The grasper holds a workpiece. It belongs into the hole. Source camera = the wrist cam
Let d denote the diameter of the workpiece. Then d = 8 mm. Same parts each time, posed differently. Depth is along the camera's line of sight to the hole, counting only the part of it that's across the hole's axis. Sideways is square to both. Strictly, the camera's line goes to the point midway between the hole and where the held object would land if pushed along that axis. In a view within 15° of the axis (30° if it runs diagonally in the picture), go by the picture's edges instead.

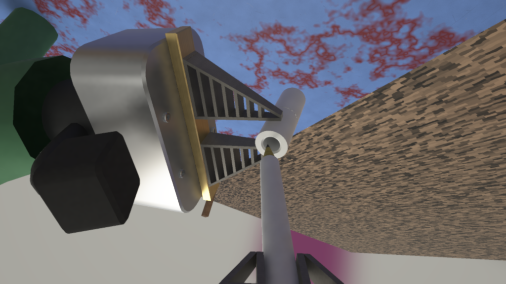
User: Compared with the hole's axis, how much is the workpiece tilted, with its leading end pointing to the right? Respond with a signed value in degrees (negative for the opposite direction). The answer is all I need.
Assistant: -13
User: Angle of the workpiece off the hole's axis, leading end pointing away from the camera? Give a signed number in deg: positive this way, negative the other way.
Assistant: +16
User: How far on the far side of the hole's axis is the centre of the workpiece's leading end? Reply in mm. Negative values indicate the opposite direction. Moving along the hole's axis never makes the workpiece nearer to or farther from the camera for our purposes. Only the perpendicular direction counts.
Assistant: -0.3
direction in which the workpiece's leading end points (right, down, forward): [0.02, -0.40, 0.92]

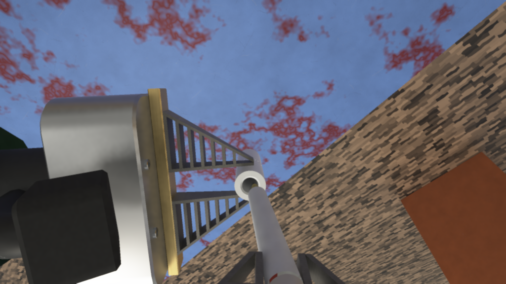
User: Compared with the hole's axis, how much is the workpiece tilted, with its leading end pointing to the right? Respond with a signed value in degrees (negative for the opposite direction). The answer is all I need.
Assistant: -3
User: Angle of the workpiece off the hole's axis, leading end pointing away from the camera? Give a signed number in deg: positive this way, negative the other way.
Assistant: +3
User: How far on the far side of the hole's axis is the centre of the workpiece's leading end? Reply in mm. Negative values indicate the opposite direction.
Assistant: -2.7
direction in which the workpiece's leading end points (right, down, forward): [-0.06, -0.13, 0.99]

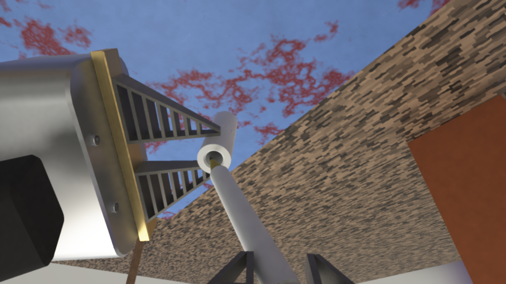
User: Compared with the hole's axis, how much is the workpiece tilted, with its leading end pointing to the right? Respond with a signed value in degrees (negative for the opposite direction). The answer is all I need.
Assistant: -18
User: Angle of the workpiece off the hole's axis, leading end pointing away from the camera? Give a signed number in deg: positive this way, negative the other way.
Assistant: +10
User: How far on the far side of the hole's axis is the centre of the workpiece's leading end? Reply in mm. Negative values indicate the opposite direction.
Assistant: -0.8
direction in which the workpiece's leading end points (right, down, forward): [-0.32, -0.31, 0.89]

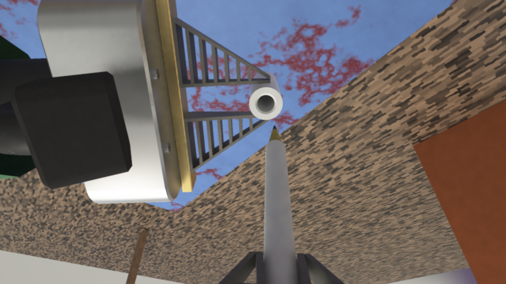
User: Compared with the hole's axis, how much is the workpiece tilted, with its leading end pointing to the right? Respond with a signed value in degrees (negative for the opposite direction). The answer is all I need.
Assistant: +3
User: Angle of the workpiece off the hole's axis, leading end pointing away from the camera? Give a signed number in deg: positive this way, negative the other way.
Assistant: -9
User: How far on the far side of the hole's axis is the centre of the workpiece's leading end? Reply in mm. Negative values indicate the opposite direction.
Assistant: +8.5
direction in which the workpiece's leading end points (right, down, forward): [0.06, -0.52, 0.85]

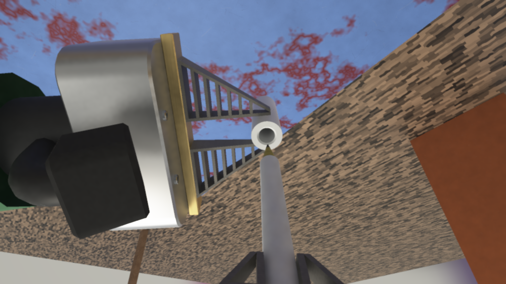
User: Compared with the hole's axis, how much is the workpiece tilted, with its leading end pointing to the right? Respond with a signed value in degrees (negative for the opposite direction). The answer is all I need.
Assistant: 0
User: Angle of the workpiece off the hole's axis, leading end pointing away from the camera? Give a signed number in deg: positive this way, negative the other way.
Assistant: 0
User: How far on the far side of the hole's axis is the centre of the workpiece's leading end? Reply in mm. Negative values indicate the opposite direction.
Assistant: 0.0
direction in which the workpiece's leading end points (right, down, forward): [0.02, -0.40, 0.92]

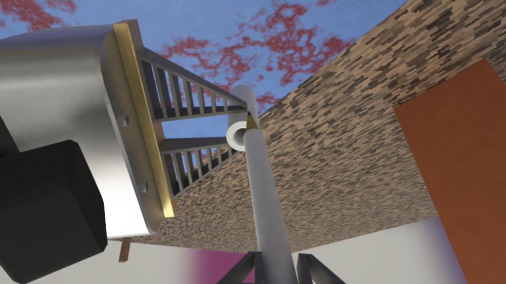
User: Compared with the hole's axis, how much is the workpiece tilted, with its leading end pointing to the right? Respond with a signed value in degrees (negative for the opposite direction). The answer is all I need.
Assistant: -3
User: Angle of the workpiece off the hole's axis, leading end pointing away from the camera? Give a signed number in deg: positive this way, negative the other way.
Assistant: -8
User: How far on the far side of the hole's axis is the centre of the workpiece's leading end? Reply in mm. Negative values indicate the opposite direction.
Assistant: -12.6
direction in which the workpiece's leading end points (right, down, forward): [-0.09, -0.61, 0.79]

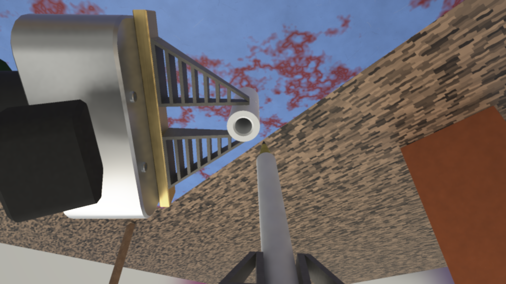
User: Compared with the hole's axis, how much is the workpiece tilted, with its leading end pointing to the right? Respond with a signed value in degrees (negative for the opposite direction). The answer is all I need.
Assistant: -1
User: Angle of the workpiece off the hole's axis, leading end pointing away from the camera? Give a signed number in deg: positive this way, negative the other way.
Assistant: -1
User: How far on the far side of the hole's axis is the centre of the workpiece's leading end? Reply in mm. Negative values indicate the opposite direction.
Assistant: +5.3
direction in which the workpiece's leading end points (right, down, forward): [0.00, -0.42, 0.91]

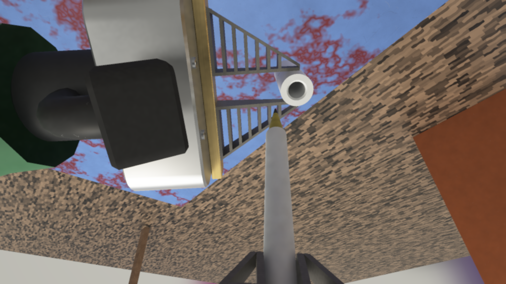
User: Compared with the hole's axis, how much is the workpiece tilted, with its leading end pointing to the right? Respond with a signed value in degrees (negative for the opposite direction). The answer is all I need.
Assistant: +8
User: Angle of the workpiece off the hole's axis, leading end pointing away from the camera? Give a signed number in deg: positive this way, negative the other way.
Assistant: -13
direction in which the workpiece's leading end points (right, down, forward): [0.06, -0.63, 0.78]
